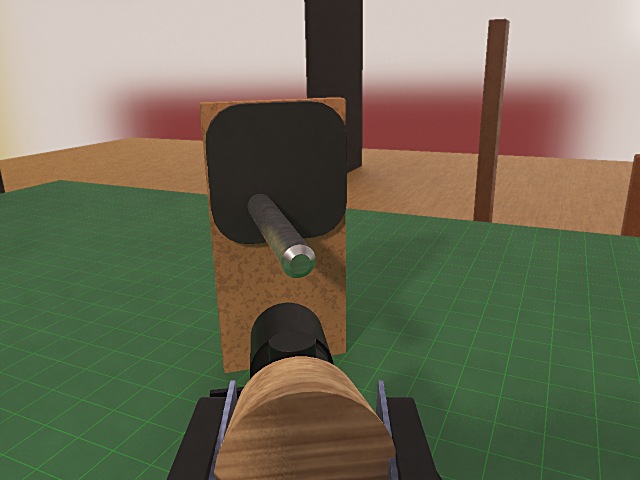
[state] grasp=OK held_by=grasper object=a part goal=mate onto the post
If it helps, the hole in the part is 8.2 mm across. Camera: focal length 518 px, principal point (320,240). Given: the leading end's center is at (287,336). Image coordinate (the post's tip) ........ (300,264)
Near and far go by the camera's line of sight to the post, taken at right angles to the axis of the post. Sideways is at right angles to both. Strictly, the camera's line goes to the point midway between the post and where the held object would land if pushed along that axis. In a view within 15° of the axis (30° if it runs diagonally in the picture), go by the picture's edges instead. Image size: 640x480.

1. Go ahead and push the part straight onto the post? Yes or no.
No. Swing the part's tail end 6 degrees to the right and 8 degrees further from the camera, pivoting on its leading end. Move the part 10.0 mm to the right and 6.7 mm nearer to the camera. Then slide it straight on.
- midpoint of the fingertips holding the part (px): (307,411)
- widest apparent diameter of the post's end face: 21 px
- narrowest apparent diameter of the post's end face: 19 px
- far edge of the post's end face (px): (305,272)
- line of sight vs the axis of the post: 25 degrees
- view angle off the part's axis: 24 degrees
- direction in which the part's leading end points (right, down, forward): [-0.12, -0.23, 0.97]
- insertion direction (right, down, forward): [-0.27, -0.30, 0.91]
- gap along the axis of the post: 12.9 mm
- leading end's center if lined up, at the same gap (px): (315,286)
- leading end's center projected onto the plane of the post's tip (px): (274,309)
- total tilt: 10 degrees
